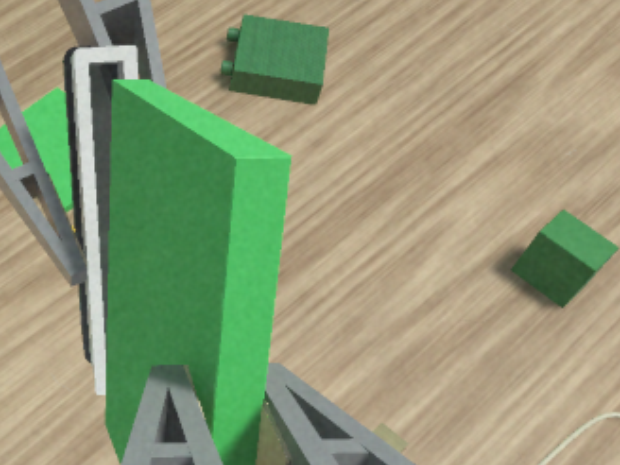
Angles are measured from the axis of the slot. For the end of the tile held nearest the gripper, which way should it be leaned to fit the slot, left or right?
left
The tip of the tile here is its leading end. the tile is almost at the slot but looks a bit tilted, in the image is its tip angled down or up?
its tip is angled up.
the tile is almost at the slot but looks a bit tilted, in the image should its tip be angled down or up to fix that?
its tip should be angled down.
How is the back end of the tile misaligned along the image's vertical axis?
Tilted down
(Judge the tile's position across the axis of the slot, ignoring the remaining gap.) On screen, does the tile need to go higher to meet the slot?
Yes
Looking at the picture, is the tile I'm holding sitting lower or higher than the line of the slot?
lower
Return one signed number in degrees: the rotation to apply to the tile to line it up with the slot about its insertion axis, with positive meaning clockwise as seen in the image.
-4
